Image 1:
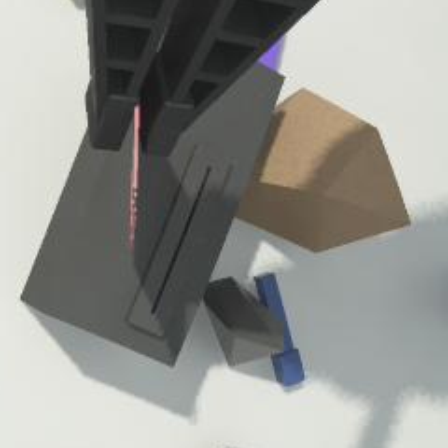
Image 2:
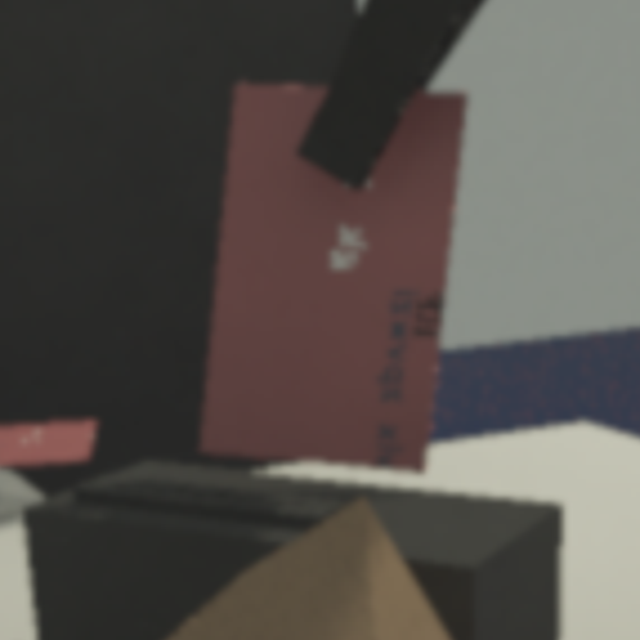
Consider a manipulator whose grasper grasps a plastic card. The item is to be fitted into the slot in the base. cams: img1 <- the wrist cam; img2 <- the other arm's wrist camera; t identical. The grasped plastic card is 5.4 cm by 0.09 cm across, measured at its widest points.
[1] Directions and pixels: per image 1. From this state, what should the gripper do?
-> Tilt the plastic card's rear end 8° toward the bottom of the picture and 15° further from the camera, pivoting on its leading end. Twist it 19° clockwise, as seen from its rear end. Shift the plastic card 24.2 mm toward the bottom of the picture and 14.4 mm further from the camera. Then push it straight in.
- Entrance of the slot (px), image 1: [181, 239]
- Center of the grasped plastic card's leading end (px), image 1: [133, 171]
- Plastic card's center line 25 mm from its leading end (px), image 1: [134, 154]
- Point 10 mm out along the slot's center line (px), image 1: [192, 240]
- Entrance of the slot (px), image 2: [204, 493]
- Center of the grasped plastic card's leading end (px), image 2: [310, 463]
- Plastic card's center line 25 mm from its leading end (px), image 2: [322, 355]
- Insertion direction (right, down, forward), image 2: [0.05, 0.94, 0.33]
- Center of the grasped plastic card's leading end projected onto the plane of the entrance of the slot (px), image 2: [311, 473]
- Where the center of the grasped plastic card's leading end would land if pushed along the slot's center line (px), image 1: [131, 171]
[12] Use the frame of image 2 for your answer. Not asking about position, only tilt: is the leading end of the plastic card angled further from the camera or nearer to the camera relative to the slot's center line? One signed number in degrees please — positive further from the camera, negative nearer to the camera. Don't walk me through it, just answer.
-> -14
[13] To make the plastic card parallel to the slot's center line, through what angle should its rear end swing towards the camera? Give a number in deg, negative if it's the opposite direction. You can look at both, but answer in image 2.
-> 14
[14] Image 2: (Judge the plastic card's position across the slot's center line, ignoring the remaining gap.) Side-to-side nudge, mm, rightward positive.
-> -24.8 mm
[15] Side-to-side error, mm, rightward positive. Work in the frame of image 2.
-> 24.8 mm
